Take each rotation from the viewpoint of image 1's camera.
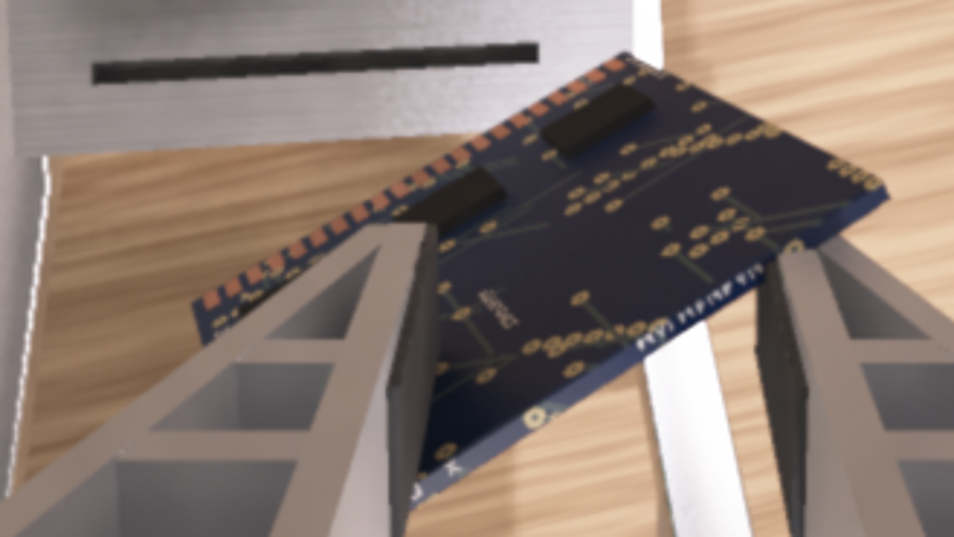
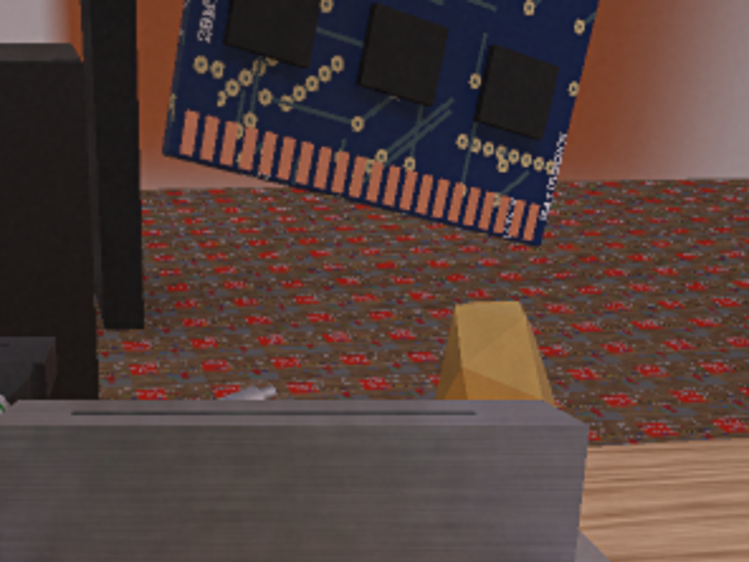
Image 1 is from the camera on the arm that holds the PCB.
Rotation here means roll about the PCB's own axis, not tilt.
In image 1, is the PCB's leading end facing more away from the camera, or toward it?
away

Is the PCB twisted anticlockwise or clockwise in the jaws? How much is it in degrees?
anticlockwise, 26°
